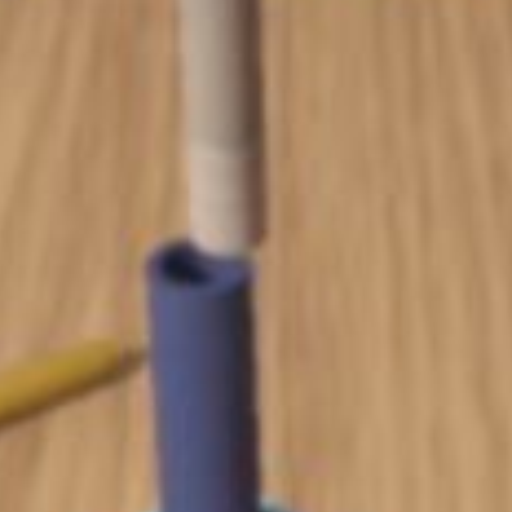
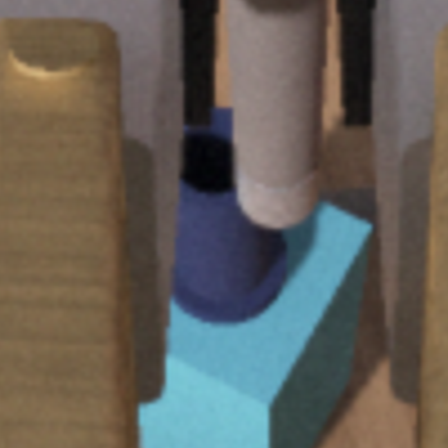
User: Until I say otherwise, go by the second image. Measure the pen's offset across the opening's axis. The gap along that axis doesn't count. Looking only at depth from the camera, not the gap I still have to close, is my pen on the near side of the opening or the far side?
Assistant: It's on the near side.

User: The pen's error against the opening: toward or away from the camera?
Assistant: Toward

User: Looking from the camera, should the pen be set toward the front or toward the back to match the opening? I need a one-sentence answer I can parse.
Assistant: It should be set toward the back.

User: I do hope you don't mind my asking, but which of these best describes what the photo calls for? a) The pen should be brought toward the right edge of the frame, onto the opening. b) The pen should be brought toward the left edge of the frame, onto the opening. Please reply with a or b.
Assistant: b

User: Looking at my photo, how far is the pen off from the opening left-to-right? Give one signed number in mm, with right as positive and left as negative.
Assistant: +6.6 mm
